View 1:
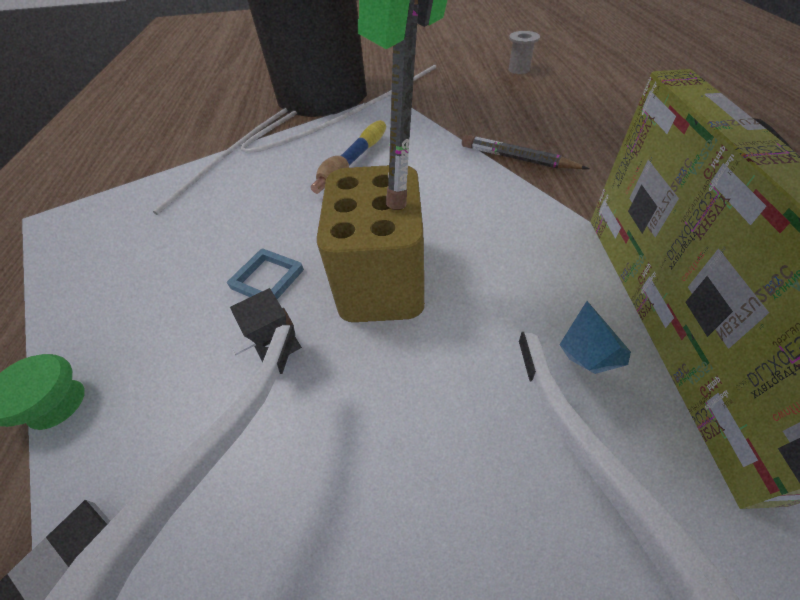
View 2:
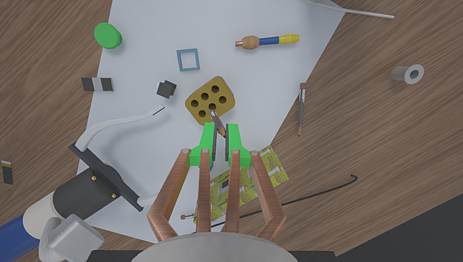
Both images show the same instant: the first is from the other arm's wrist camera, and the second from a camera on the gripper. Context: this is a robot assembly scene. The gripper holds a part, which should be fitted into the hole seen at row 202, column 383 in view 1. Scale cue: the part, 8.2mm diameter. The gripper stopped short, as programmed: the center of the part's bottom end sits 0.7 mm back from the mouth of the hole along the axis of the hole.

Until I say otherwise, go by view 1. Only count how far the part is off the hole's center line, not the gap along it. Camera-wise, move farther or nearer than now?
Farther
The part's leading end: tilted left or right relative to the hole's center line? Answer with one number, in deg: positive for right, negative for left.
-7
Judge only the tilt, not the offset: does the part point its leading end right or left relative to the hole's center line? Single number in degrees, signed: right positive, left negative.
-7
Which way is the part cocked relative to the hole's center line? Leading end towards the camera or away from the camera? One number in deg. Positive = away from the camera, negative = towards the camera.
-9
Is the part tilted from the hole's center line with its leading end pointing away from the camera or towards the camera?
Towards
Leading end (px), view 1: (396, 206)
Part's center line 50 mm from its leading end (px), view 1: (403, 68)
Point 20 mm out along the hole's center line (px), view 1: (378, 159)
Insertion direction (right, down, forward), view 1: [0.04, 0.63, 0.77]
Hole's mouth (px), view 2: (212, 106)
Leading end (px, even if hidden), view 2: (212, 112)
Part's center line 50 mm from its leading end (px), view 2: (218, 125)
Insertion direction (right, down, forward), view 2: [-0.04, -0.35, 0.93]
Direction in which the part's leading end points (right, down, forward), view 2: [-0.23, -0.35, 0.91]
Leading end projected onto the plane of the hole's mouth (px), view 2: (212, 112)
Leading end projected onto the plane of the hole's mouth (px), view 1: (396, 207)
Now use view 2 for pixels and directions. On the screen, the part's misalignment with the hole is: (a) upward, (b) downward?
(b) downward
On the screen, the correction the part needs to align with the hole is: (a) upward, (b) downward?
(a) upward
